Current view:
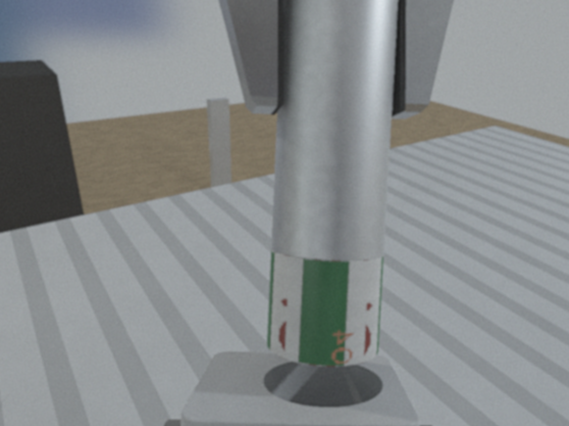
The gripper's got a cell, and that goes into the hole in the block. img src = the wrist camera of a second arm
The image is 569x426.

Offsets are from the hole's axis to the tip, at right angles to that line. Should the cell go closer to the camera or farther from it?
Closer
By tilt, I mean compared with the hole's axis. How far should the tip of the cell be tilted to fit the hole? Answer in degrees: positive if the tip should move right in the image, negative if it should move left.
+1.6°
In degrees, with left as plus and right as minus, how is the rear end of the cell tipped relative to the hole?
-1.6°
